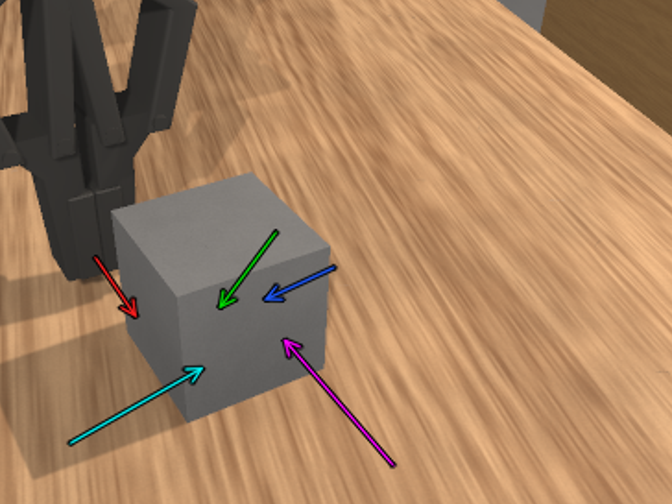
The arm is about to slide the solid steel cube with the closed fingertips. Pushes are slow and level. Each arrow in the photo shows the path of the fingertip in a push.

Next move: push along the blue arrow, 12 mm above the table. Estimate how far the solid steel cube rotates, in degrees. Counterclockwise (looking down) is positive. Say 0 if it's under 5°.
0
